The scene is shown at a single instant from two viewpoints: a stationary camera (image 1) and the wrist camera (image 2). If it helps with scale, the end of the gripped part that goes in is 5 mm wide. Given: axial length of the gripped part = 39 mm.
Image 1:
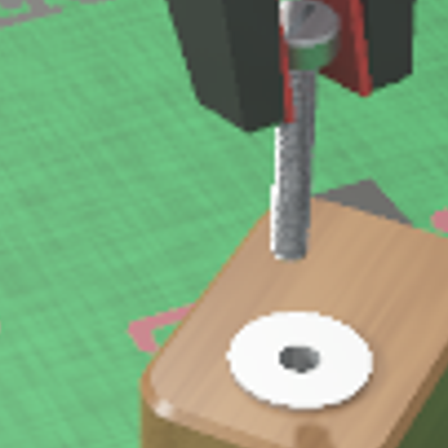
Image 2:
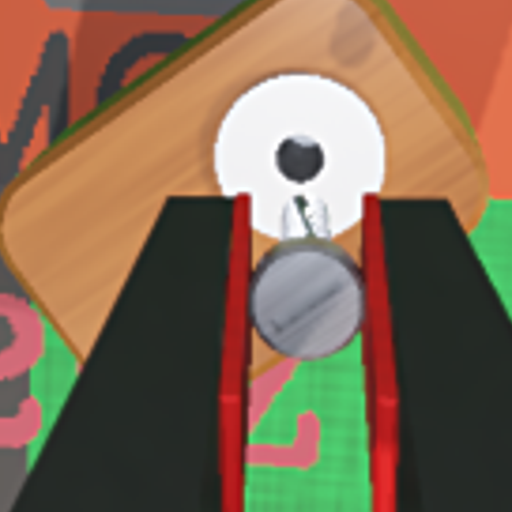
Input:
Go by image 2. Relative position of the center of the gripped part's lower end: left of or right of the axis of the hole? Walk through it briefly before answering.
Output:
Tip at [305, 214], hole at [299, 158]
Gap along the axis ≈ 18.3 mm
Pushed straight in, it lands at [311, 179]
Its miss has a component of 11.8 px right
Scale that way ≈ 8.73 px/mm
Offset = 11.8 / 8.73 = 1.4 mm
Answer: right
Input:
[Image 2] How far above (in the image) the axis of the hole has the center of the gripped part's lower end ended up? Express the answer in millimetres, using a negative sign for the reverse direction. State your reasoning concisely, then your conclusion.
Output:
Tip at [305, 214], hole at [299, 158]
Gap along the axis ≈ 18.3 mm
Pushed straight in, it lands at [311, 179]
Its miss has a component of 19.8 px down in the image
Scale that way ≈ 8.55 px/mm
Offset = 19.8 / 8.55 = 2.3 mm
Answer: -2.3
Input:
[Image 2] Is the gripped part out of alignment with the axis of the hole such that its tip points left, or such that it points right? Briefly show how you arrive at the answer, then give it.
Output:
Tip at [305, 214]
30 mm back along its center line: [306, 278]
If it were straight, that would be at [291, 294]
The difference has a component of 14.5 px right
At about 11.73 px/mm, that's 14.5 / 11.73 = 1.2 mm
Its tail end leans asin(1.2 / 30) = 2° that way, so its tip points left
Answer: left
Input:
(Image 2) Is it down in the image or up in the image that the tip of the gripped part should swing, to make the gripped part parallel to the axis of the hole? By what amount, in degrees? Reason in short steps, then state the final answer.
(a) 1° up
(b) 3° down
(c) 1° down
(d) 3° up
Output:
Tip at [305, 214]
30 mm back along its center line: [306, 278]
If it were straight, that would be at [291, 294]
The difference has a component of 15.6 px up in the image
At about 11.36 px/mm, that's 15.6 / 11.36 = 1.4 mm
Its tail end leans asin(1.4 / 30) = 3° that way, so its tip points down in the image
Answer: d
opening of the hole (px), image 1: [300, 358]
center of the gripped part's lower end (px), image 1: [289, 250]
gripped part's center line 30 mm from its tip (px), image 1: [298, 77]
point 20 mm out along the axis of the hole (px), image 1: [308, 247]
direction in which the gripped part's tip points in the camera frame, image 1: [0.07, 0.74, 0.67]
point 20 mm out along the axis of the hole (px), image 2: [291, 196]
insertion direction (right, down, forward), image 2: [0.11, -0.15, 0.98]
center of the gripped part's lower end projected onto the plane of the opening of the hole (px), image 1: [283, 351]
